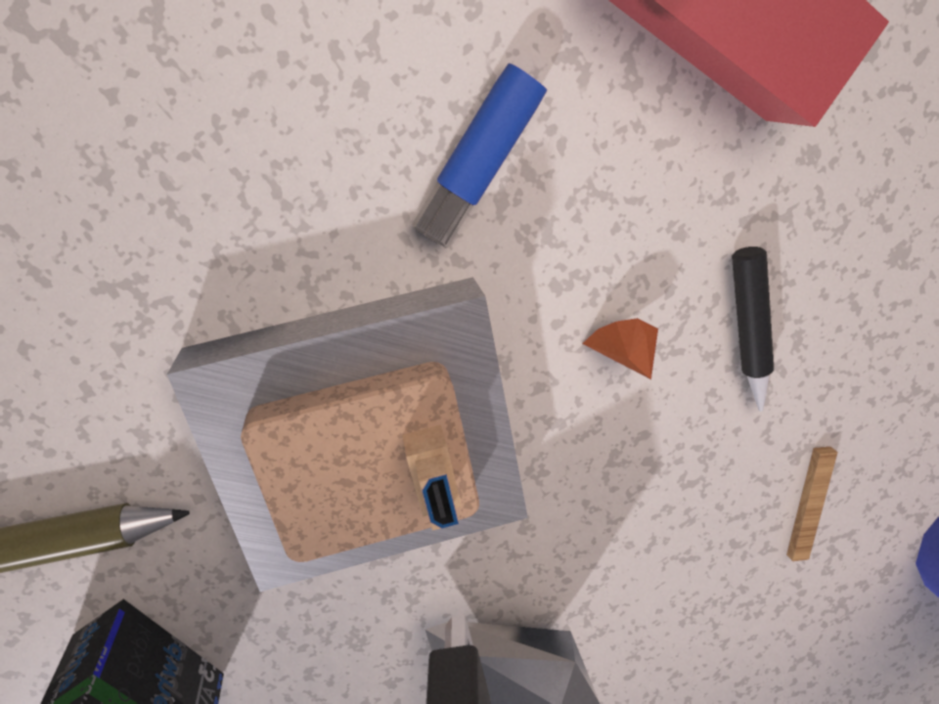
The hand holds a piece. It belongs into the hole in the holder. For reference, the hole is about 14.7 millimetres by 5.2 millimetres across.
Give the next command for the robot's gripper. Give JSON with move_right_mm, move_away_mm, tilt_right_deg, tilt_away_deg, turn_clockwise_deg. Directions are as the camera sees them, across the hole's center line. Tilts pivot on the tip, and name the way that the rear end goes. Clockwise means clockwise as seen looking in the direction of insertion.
{"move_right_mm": 2.2, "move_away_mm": 0.0, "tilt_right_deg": 10, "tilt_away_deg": 2, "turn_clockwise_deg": 0}
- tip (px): (460, 640)
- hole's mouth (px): (439, 503)
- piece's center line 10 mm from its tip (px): (460, 681)
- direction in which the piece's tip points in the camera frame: [0.00, -0.39, 0.92]
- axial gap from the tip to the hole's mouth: 4.71 cm
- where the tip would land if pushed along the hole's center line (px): (431, 505)
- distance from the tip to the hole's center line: 0.22 cm
